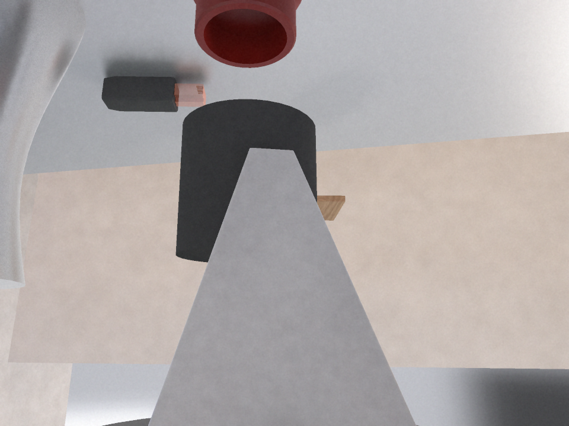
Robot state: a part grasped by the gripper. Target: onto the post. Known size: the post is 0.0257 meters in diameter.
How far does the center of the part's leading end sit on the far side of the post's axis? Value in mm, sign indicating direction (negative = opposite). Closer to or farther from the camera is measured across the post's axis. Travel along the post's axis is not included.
-1.4
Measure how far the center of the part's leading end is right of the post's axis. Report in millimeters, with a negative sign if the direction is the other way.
+1.5
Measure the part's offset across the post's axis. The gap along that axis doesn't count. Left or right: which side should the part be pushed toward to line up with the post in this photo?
left
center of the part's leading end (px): (249, 129)
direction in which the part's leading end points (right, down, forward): [0.00, -0.97, 0.23]
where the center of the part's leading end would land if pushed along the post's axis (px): (251, 35)
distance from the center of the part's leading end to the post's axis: 2.0 mm
